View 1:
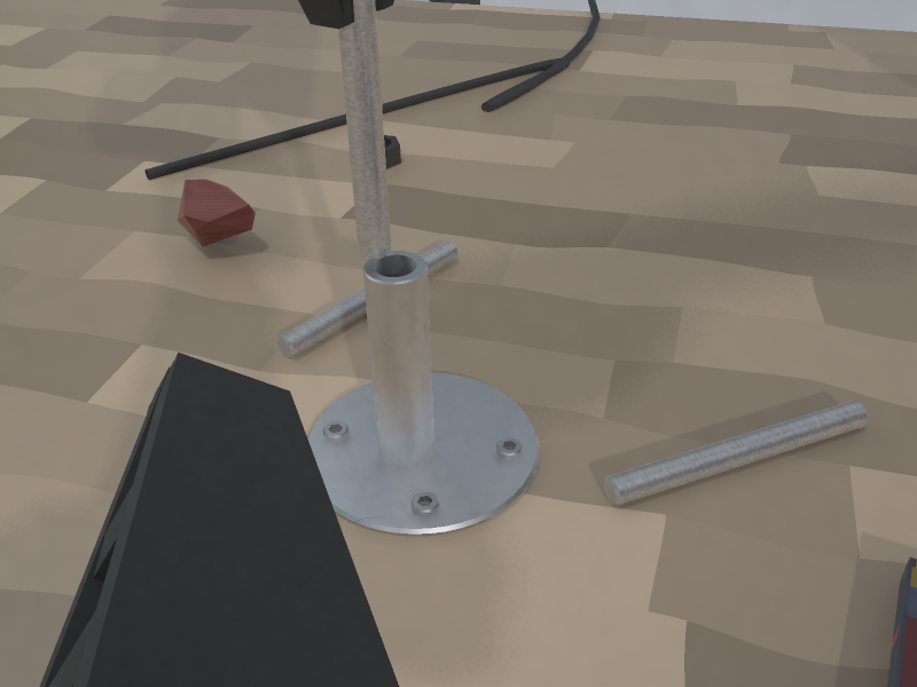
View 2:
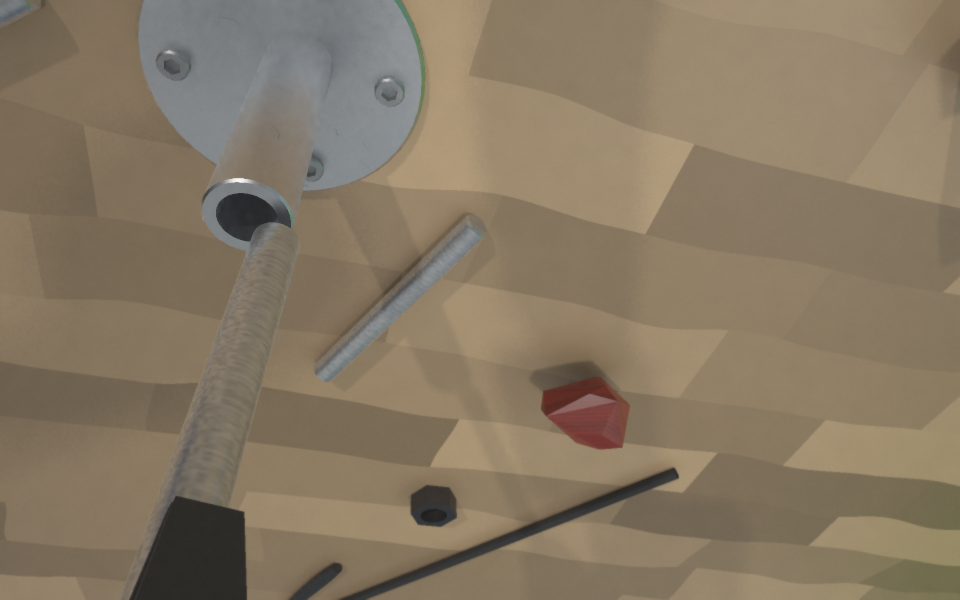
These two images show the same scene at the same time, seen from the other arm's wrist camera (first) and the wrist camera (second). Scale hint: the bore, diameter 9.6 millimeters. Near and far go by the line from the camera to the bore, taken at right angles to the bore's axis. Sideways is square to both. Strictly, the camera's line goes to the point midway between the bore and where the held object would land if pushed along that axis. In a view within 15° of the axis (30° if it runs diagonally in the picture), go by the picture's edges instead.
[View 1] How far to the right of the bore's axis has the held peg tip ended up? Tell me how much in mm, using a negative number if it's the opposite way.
-4.2

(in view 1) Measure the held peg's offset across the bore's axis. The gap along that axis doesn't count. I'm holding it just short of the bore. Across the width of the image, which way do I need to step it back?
To the right.

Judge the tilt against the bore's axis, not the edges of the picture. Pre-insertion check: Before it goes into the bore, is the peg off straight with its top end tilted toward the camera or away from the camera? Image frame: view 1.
Its top end is tilted 3° toward the camera.

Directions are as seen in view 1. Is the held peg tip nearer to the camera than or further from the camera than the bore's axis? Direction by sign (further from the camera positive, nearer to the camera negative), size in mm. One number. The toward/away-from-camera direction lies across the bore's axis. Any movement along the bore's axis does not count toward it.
3.1

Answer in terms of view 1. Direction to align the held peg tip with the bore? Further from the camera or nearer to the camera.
nearer
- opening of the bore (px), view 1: (395,265)
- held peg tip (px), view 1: (375,251)
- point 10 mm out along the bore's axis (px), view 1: (392,226)
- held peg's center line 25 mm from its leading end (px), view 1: (367,149)
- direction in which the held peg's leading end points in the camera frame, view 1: [0.01, 0.79, 0.62]
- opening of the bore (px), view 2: (247,218)
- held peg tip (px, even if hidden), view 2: (277,239)
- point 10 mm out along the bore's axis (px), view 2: (233,258)
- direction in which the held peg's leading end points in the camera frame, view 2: [-0.03, -0.66, 0.75]
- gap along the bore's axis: 2.2 mm
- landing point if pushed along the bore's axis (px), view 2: (279,230)
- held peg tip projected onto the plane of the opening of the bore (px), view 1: (375,260)

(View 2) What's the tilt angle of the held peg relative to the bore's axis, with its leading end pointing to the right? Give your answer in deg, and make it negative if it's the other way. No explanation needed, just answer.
1

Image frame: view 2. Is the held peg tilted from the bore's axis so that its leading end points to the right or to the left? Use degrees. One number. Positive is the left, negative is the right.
-1
